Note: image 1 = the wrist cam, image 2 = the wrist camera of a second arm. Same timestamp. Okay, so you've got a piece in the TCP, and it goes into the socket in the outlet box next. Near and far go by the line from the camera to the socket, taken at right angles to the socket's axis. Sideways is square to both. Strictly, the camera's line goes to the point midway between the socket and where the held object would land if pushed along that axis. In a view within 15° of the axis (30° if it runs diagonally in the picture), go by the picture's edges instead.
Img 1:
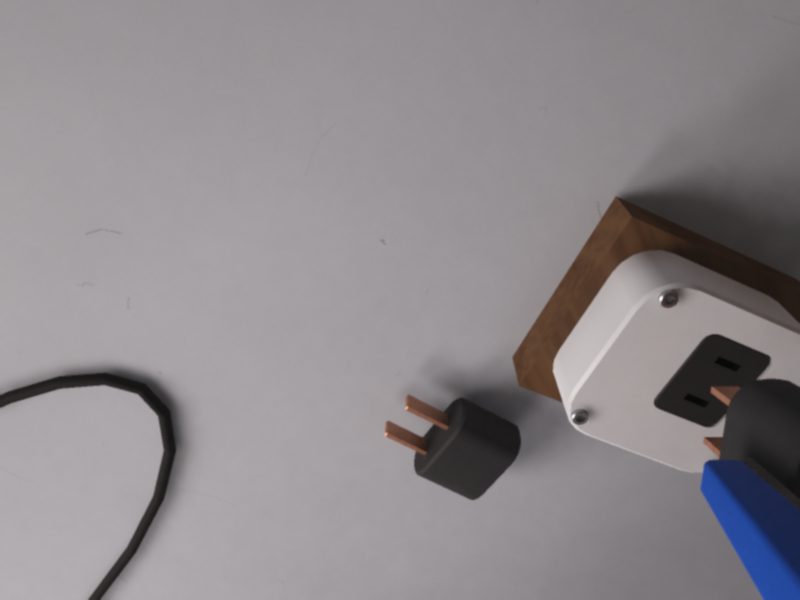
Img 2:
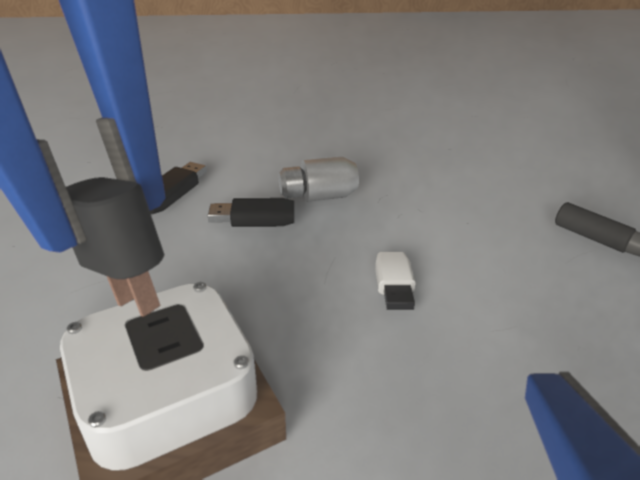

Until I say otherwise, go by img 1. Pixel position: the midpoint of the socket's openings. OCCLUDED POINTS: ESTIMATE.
(711, 382)
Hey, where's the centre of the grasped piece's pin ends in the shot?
(719, 414)
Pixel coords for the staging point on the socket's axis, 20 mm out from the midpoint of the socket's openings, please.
(747, 435)
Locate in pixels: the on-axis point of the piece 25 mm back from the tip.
(784, 467)
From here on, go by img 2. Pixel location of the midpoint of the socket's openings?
(163, 334)
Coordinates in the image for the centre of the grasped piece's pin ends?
(139, 306)
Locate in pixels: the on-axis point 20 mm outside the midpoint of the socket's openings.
(152, 288)
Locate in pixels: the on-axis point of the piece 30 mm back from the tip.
(105, 217)
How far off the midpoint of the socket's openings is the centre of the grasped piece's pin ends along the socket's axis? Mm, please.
14.8 mm
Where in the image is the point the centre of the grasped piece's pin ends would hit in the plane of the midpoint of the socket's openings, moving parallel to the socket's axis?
(148, 340)
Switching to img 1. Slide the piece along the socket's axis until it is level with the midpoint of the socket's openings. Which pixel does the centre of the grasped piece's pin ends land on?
(695, 376)
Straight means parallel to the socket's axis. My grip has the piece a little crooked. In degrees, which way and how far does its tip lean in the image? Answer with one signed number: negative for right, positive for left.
11°
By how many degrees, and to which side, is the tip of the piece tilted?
11° to the left
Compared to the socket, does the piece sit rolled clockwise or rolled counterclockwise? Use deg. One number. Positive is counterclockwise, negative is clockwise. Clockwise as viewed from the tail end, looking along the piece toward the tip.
+22
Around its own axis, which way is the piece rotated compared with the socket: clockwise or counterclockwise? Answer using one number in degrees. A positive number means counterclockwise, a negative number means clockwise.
+22
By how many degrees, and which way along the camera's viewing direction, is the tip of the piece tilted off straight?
11° away from the camera
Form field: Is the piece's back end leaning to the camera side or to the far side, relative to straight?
The back end leans 11° to the camera side.
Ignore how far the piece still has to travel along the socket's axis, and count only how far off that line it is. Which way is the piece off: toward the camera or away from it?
Toward the camera, 4.3 mm.
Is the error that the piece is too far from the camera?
No
